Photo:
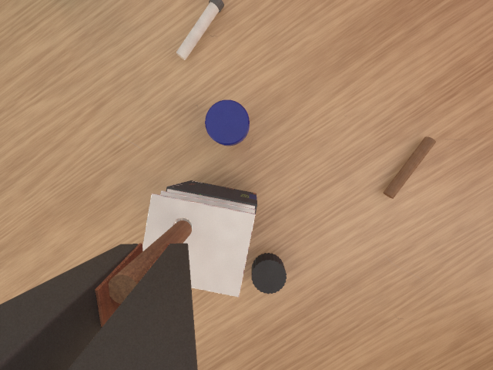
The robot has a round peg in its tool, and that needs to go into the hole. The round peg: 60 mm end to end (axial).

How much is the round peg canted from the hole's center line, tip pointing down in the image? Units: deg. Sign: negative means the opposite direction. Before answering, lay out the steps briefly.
Tip at (182, 229)
50 mm back along its center line: (138, 274)
If it were straight, that would be at (143, 265)
The difference has a component of 9.5 px down in the image
At about 2.86 px/mm, that's 9.5 / 2.86 = 3.3 mm
Its tail end leans asin(3.3 / 50) = 4° that way, so its tip points up in the image
=> -4

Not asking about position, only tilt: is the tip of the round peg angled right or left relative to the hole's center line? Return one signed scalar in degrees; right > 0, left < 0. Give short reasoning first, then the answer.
Tip at (182, 229)
50 mm back along its center line: (138, 274)
If it were straight, that would be at (143, 265)
The difference has a component of 6.1 px left
At about 2.91 px/mm, that's 6.1 / 2.91 = 2.1 mm
Its tail end leans asin(2.1 / 50) = 2° that way, so its tip points right
=> 2
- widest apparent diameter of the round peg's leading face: 18 px
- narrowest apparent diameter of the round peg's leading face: 17 px
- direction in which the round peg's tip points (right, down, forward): [0.07, -0.14, 0.99]
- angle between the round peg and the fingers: 5°
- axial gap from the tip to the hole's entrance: 7.0 mm
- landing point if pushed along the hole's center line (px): (186, 226)
